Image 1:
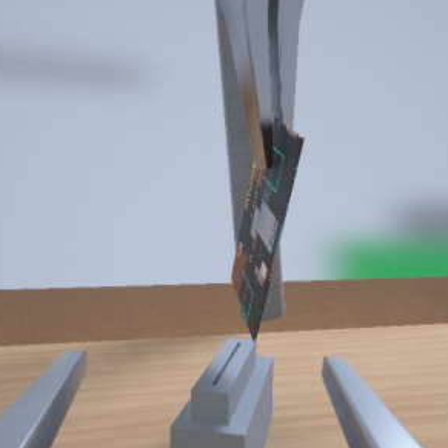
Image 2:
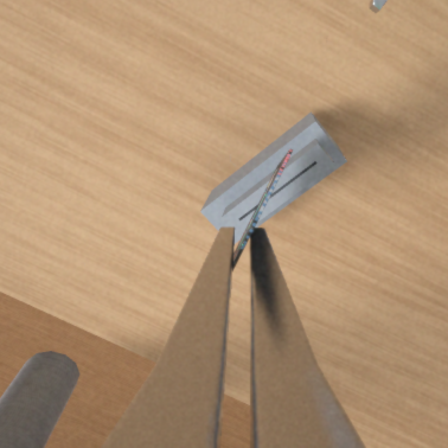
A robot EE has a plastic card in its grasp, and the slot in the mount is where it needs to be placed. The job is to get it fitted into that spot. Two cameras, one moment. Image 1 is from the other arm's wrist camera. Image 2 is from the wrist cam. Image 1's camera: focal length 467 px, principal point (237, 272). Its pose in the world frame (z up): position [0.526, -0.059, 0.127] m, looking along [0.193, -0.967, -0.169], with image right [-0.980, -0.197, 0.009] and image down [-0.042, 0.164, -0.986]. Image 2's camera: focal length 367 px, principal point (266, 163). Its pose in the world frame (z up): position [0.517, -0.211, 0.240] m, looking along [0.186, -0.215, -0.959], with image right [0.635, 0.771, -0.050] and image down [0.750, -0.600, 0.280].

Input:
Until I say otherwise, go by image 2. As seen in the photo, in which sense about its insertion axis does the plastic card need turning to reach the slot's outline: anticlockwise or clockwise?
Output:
clockwise
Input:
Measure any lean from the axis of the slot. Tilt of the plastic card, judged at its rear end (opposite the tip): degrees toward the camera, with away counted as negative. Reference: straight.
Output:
19.9°
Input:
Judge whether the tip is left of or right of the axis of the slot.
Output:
Left
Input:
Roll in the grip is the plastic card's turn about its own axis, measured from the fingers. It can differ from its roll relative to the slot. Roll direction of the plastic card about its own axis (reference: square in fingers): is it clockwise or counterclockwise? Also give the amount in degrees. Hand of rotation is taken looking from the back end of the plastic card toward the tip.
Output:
Clockwise, 24.9°
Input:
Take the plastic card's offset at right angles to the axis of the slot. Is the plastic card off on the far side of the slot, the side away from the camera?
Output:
Yes
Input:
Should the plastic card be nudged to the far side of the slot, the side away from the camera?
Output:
No
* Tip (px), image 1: (241, 307)
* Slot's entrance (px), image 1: (228, 361)
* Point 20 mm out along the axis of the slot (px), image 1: (228, 319)
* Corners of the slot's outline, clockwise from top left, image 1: (237, 343), (240, 343), (216, 384), (212, 383)
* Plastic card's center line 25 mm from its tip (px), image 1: (251, 261)
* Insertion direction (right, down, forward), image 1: [-0.01, 0.99, 0.17]
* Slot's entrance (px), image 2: (276, 191)
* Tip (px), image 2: (253, 214)
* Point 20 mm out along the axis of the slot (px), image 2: (275, 206)
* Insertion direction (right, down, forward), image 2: [0.05, -0.28, 0.96]
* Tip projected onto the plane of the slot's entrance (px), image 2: (257, 197)
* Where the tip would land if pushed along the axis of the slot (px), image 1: (241, 354)
